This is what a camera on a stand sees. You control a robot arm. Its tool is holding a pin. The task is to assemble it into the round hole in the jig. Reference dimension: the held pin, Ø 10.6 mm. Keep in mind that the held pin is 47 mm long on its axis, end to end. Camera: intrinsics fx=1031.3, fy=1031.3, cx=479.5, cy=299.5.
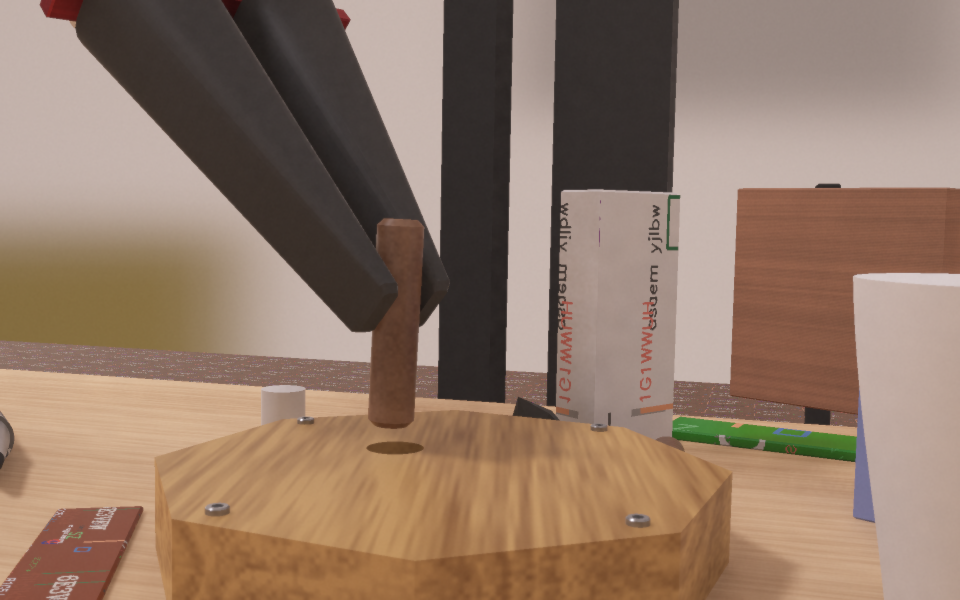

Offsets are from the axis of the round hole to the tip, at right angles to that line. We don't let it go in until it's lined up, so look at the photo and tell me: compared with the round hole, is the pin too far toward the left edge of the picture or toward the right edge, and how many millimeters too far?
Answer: Toward the left edge, 1.1 mm
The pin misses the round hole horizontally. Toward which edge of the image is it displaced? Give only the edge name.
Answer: left
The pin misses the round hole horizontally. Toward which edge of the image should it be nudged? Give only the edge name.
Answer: right
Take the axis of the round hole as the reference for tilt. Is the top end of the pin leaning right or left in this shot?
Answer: Right.
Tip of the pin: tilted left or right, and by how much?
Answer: Left by 2°
